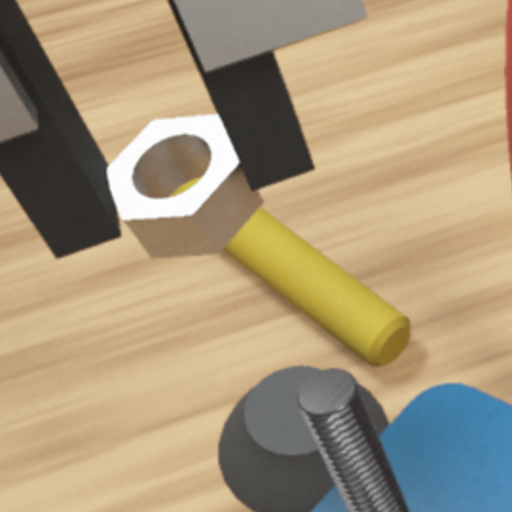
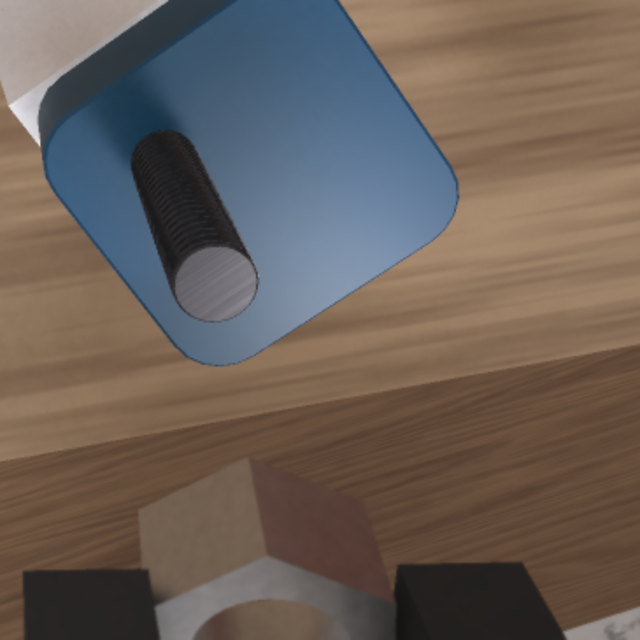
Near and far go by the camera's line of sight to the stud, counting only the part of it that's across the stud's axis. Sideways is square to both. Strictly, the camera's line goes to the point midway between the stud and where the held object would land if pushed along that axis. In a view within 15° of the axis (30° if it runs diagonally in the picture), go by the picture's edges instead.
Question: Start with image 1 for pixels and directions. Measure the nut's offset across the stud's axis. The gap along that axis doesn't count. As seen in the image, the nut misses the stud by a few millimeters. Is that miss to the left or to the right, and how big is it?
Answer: To the left, 6 mm

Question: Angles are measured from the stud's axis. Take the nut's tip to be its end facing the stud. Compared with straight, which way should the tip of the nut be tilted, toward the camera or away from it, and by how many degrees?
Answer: Toward the camera, 8°

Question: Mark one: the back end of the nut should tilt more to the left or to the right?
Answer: right
